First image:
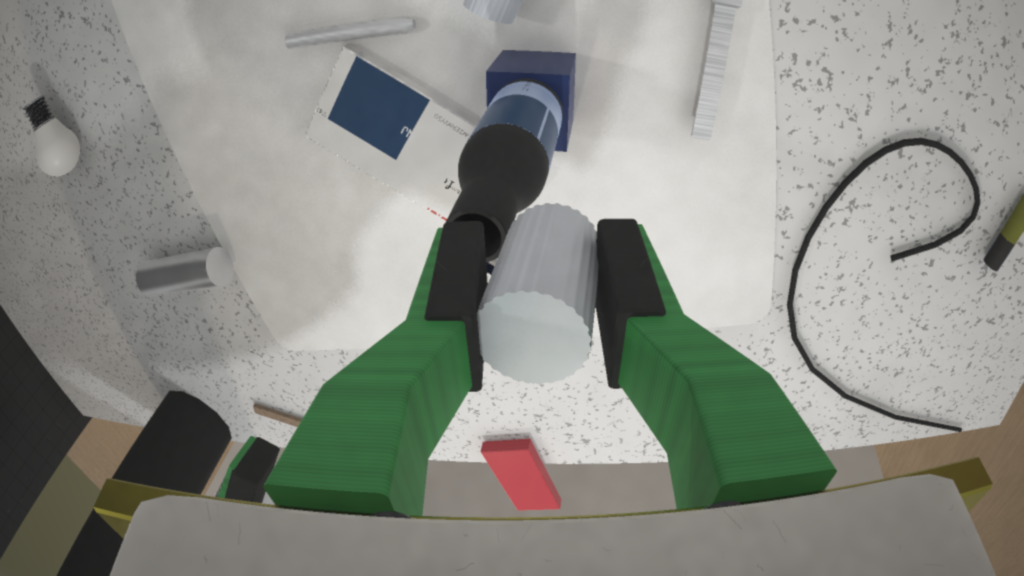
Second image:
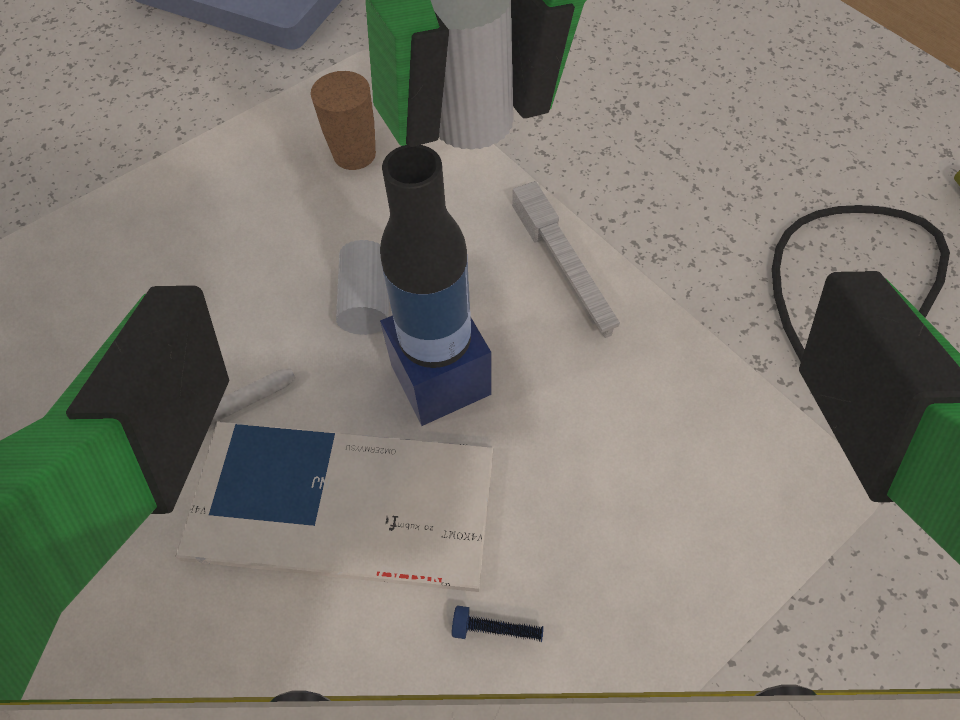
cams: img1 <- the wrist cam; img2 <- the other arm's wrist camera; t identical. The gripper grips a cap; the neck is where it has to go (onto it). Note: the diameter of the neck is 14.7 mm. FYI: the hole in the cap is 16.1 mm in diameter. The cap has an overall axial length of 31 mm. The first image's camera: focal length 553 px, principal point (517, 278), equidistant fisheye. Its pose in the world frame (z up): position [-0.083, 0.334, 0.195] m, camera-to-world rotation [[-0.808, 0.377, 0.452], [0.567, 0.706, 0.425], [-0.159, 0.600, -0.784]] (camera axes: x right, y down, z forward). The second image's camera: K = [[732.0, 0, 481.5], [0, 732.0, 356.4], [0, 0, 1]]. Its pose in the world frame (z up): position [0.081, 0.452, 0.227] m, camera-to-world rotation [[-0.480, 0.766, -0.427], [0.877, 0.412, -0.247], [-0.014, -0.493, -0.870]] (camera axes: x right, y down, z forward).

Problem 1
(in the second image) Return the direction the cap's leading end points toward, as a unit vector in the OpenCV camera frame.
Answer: [0.05, 0.54, 0.84]

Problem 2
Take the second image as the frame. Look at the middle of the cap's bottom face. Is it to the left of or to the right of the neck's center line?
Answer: right

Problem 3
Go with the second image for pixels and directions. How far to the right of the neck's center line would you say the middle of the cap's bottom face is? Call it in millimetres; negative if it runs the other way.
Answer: 15.8

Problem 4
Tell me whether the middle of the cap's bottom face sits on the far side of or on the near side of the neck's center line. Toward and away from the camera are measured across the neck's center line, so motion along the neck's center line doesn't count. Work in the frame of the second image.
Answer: far side

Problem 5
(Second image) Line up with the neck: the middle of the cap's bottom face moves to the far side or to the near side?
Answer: near side

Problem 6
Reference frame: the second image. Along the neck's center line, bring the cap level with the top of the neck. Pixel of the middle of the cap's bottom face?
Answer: (473, 134)

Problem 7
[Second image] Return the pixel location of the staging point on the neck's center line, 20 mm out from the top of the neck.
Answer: (403, 99)

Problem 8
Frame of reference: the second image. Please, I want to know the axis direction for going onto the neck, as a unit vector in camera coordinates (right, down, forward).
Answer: [0.01, 0.49, 0.87]

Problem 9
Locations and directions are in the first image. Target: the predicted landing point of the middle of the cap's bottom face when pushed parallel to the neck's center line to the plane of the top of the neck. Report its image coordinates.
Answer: (555, 234)

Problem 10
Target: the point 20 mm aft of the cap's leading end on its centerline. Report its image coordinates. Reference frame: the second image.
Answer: (467, 49)

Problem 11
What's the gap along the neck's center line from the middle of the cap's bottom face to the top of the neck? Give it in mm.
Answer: 4.2 mm

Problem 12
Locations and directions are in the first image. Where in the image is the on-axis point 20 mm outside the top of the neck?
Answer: (452, 292)

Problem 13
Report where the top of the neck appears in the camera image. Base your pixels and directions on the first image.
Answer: (474, 236)

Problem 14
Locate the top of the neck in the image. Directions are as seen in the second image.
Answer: (411, 165)

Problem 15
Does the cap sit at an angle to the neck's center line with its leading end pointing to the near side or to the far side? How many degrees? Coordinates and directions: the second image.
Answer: 3.2° to the near side

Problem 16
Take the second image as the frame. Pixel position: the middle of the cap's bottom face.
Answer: (473, 121)

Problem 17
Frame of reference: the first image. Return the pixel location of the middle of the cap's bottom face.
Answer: (553, 245)

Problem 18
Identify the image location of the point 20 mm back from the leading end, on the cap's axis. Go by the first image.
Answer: (540, 300)

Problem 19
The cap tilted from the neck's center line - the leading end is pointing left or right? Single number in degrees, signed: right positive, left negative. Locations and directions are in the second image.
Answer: 2.0

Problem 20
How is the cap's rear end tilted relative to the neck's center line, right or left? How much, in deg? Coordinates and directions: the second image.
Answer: 2.0° left
